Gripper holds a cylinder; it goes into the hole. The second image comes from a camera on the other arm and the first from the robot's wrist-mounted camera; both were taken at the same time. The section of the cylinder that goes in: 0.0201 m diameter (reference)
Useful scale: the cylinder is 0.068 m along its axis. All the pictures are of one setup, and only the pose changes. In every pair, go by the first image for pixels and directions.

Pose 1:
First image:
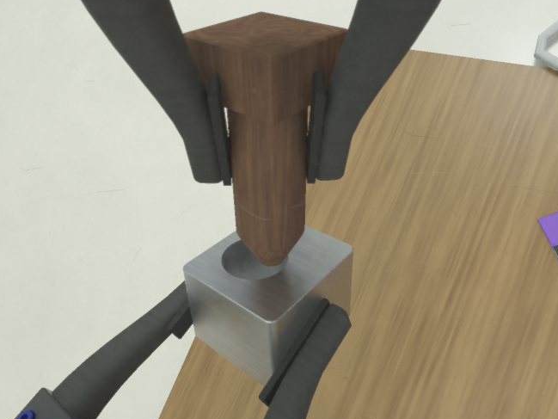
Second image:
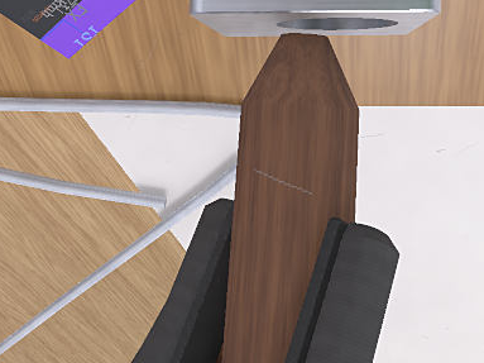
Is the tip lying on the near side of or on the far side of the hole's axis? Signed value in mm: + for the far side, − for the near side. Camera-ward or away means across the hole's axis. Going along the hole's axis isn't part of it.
-2.9
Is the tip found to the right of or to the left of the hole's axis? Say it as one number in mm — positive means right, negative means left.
5.0
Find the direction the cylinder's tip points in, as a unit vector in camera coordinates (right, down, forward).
[0.00, 0.83, 0.56]

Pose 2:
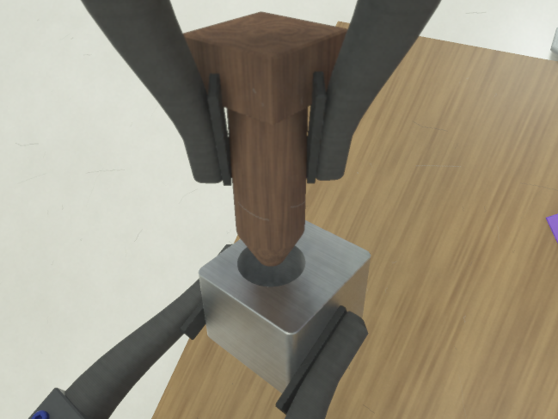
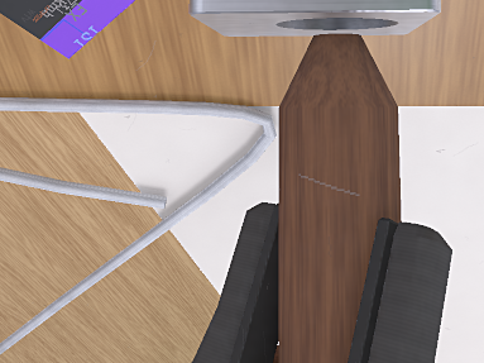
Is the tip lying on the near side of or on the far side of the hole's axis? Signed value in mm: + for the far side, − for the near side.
0.0
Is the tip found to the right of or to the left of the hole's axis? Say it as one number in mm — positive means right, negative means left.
0.0
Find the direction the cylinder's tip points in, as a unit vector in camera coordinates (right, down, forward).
[0.00, 0.83, 0.56]

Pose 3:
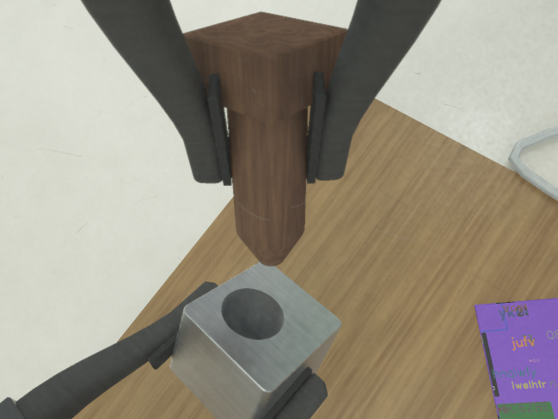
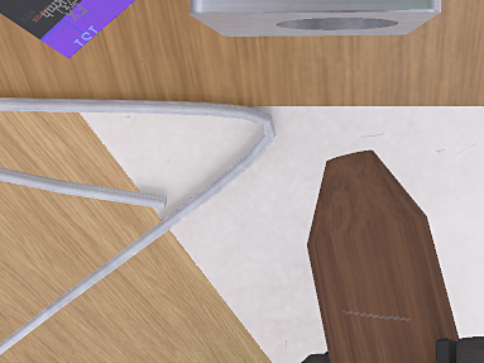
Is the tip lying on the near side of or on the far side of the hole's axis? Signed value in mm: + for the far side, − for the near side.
2.8
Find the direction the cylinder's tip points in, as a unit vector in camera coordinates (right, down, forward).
[0.00, 0.83, 0.56]

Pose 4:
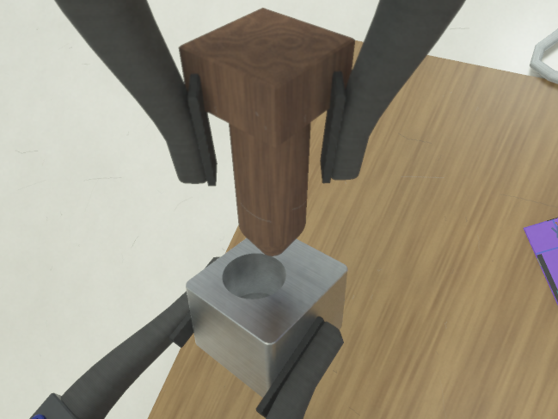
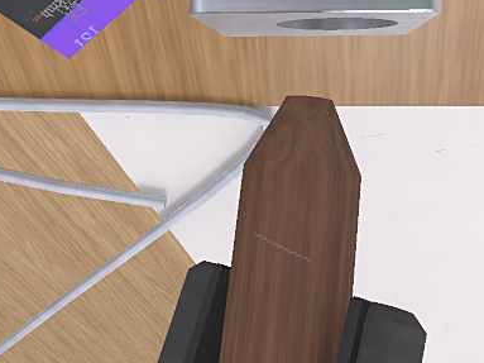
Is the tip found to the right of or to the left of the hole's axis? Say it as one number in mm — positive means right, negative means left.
6.3
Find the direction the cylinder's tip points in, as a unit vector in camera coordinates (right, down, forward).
[0.00, 0.73, 0.68]
